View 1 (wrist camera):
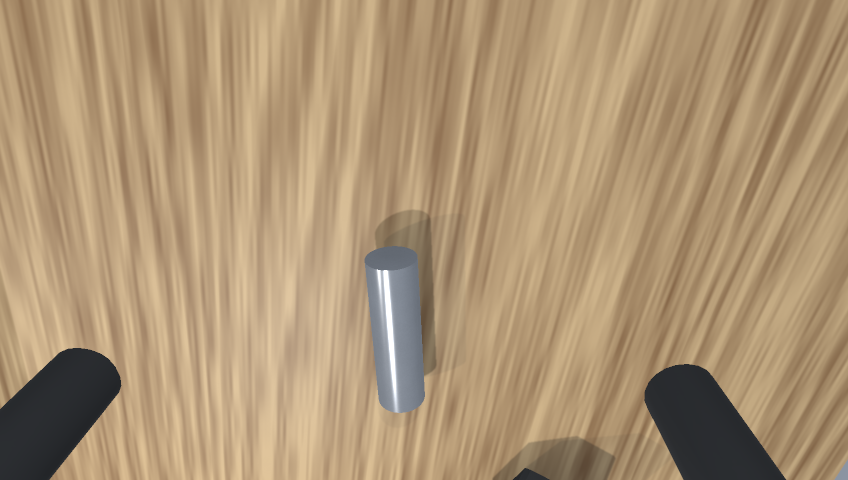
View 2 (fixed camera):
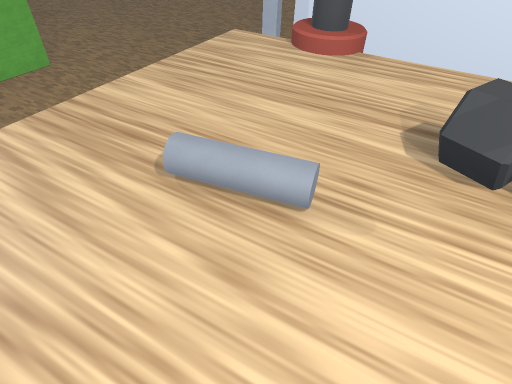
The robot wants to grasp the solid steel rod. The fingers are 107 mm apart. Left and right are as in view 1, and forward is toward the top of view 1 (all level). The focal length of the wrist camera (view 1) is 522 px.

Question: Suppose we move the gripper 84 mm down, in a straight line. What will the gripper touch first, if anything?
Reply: Nothing

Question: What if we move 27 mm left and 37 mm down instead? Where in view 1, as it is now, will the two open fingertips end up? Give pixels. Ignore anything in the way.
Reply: (100, 281) and (493, 291)

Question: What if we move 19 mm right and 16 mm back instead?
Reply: (225, 430) and (716, 444)
